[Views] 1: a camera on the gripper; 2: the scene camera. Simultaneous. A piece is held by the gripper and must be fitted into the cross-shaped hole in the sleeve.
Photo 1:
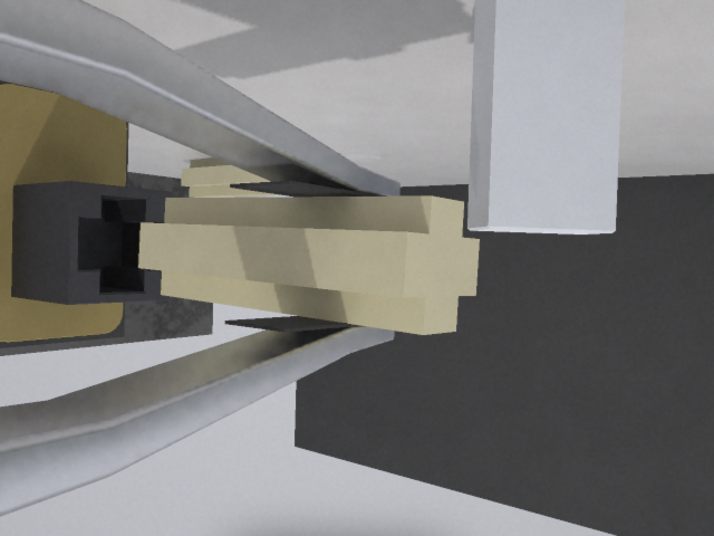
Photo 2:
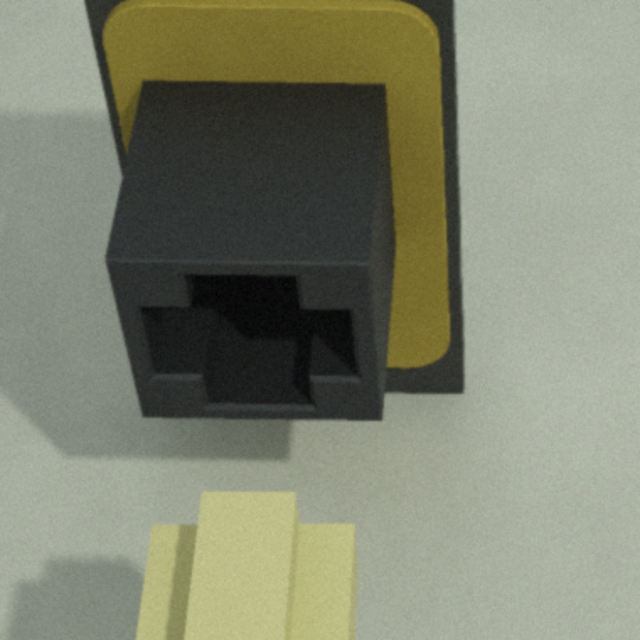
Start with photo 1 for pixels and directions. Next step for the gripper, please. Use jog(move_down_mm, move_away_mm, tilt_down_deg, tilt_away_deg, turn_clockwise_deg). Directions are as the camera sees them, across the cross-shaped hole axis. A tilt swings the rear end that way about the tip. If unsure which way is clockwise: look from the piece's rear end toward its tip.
jog(-0.3, 5.5, -1, 2, -1)

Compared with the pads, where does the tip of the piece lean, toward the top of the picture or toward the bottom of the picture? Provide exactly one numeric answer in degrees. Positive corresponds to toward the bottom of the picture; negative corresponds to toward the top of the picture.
-1

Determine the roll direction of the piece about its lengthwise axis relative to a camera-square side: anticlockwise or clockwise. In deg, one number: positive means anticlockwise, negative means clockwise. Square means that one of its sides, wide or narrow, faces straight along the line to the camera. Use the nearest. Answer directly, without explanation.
+1

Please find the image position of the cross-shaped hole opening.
(124, 244)

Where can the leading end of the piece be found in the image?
(181, 247)

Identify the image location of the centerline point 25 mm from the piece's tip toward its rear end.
(231, 250)

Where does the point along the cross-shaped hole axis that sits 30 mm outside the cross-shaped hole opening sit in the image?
(175, 246)

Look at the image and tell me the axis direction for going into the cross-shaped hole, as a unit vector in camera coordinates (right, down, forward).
[-0.79, -0.04, 0.61]

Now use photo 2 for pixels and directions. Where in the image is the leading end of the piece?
(257, 550)

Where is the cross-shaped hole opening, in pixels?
(250, 345)

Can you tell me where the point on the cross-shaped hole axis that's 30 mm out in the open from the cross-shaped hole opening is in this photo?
(229, 492)

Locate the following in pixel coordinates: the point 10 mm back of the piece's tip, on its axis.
(251, 605)

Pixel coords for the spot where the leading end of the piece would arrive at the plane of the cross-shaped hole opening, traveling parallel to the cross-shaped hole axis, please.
(282, 344)

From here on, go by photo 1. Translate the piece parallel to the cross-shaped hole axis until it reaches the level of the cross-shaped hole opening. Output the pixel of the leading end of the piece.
(111, 245)

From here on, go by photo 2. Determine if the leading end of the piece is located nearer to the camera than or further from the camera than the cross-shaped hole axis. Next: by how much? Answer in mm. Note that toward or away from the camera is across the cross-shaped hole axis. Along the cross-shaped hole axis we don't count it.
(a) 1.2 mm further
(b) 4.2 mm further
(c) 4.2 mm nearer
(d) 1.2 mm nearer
d
